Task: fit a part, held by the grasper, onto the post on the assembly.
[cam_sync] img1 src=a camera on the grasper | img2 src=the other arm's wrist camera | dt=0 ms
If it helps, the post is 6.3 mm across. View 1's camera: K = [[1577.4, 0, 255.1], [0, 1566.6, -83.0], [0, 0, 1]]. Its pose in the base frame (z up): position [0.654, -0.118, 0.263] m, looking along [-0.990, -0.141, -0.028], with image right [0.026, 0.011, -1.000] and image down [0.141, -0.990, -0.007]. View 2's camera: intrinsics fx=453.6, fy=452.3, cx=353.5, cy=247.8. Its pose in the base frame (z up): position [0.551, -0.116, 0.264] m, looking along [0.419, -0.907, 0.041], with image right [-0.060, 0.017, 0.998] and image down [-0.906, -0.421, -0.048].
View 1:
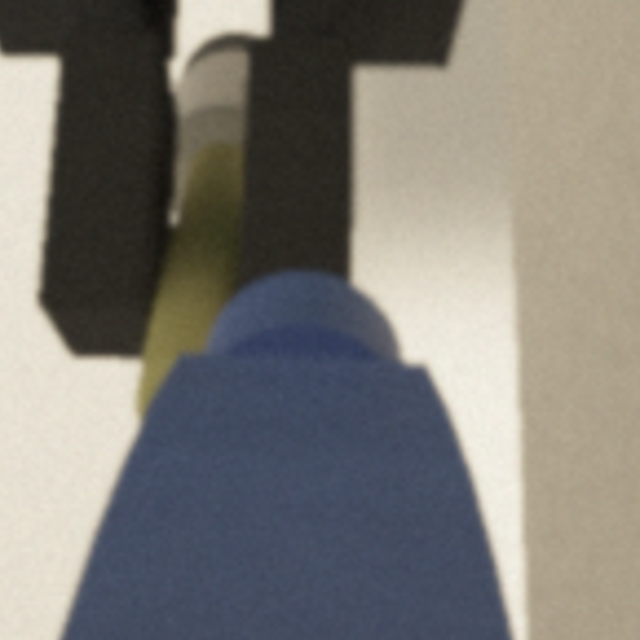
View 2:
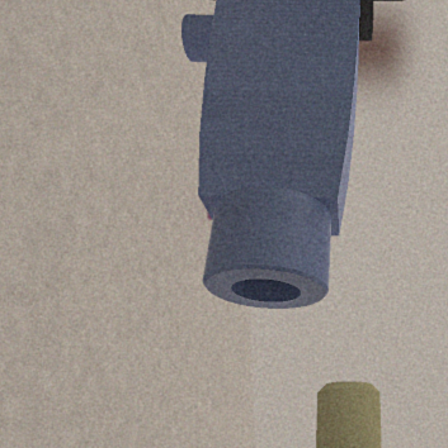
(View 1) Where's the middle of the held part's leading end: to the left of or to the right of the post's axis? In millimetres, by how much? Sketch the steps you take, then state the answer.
Leading end at (304, 364), post at (181, 408)
Gap along the axis ≈ 7.7 mm
Pushed straight on, it lands at (304, 313)
Its miss has a component of 114.1 px to the right
Scale that way ≈ 15.62 px/mm
Offset = 114.1 / 15.62 = 7.3 mm
=> right, 7.3 mm
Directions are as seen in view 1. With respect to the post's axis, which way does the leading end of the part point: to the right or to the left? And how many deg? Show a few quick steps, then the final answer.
Leading end at (304, 364)
20 mm back along its center line: (295, 545)
If it were straight, that would be at (305, 545)
The difference has a component of 9.1 px to the left
At about 21.61 px/mm, that's 9.1 / 21.61 = 0.4 mm
Its back end leans asin(0.4 / 20) = 1° that way, so its leading end points to the right
=> right, 1°
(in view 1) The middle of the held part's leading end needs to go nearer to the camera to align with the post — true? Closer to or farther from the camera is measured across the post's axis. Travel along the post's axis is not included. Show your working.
View 1: leading end at (304, 364), post at (181, 408)
View 2: leading end at (266, 291), post at (348, 384)
Let g be the gap along the axis, d the offset away from view 1's camera, and s the offset to the right in view 1
s ≈ 7.3 mm
In view 1 it looks -3.6 mm out along the axis: 0.44 g + 0.9 d - 0.07 s = -3.6
In view 2 it looks 8.5 mm out along the axis: 0.99 g - 0.14 d - 0.01 s = 8.5
Solving: g = 7.6 mm, d = -7.2 mm
=> no
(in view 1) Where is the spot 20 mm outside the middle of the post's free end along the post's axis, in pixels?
(151, 580)
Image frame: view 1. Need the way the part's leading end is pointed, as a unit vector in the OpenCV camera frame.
[0.05, -0.14, 0.99]
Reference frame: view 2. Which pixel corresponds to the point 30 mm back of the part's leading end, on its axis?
(290, 60)
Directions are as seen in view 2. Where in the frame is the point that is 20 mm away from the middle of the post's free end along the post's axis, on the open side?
(348, 212)
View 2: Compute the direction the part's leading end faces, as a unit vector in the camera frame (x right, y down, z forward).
[-0.02, 0.91, -0.42]
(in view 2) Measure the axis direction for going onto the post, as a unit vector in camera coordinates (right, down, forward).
[0.00, 0.91, -0.42]
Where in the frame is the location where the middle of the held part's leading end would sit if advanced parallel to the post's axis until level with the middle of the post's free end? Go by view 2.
(259, 374)
